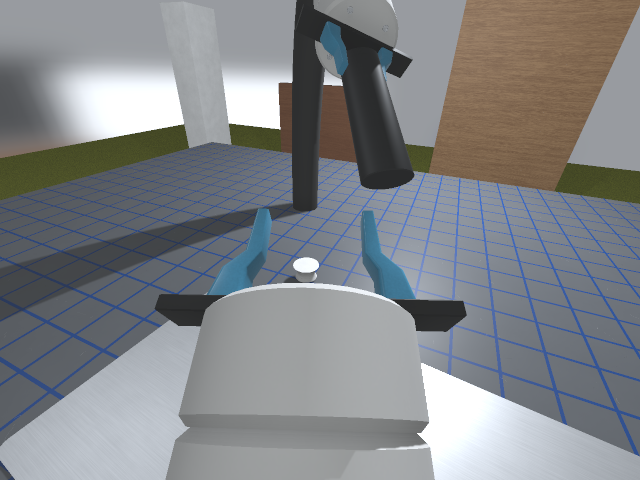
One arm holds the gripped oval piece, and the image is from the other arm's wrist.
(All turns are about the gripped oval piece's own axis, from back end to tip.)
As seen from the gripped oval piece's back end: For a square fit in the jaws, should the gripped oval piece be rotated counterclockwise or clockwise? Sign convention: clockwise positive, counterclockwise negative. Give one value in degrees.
-28.7

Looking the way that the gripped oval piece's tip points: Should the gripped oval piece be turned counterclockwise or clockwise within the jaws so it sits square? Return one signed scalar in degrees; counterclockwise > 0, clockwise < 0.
28.7
